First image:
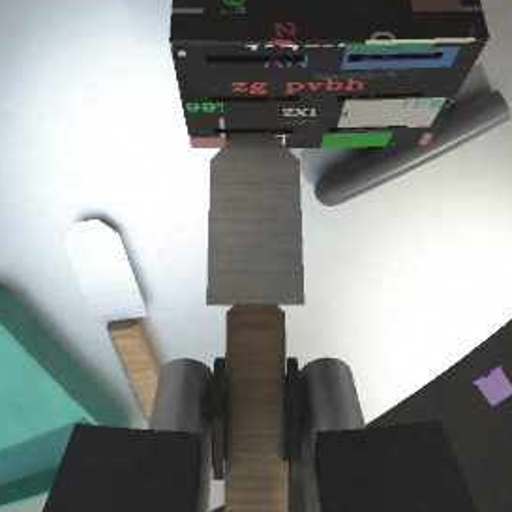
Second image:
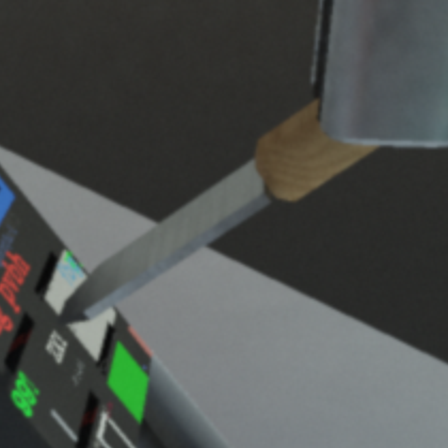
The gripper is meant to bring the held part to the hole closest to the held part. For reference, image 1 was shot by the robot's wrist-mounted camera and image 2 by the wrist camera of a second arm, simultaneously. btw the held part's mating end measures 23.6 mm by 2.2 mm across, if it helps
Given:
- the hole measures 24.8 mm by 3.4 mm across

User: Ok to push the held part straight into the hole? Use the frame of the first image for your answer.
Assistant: Yes. It's lined up and straight, so push it straight in.
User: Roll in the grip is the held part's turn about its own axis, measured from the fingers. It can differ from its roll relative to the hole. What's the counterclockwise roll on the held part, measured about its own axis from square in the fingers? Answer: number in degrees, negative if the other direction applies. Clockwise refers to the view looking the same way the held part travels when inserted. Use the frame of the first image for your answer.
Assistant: 0
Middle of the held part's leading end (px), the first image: (254, 134)
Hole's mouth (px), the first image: (254, 99)
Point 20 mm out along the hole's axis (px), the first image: (254, 165)
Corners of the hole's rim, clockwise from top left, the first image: (209, 96), (299, 96), (298, 101), (210, 101)
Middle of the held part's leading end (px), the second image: (62, 313)
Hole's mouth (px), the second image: (19, 341)
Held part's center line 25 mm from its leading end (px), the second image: (167, 243)
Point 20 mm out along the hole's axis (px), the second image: (99, 288)
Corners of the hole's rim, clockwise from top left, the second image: (25, 310), (35, 322), (14, 375), (3, 362)
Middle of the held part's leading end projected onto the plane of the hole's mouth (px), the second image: (19, 341)
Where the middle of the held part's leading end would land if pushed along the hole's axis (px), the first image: (254, 99)
